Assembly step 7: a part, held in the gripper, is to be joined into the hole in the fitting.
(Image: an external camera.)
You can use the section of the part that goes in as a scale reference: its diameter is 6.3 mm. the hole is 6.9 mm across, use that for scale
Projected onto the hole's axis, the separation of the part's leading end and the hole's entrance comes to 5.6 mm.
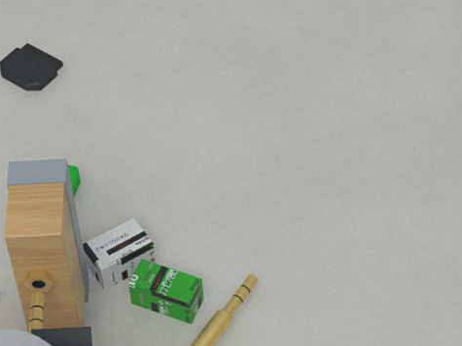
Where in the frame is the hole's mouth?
(38, 284)

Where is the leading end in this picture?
(37, 293)

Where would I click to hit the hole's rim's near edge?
(38, 280)

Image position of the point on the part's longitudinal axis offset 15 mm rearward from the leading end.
(36, 319)

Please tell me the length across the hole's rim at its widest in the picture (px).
14 px

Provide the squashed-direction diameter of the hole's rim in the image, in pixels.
8 px

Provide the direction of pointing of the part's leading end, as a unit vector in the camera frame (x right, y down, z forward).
[0.02, -0.66, 0.76]

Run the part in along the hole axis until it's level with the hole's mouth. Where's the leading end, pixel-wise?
(38, 284)

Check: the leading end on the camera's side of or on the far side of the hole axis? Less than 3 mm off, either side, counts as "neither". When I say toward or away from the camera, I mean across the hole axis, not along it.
neither
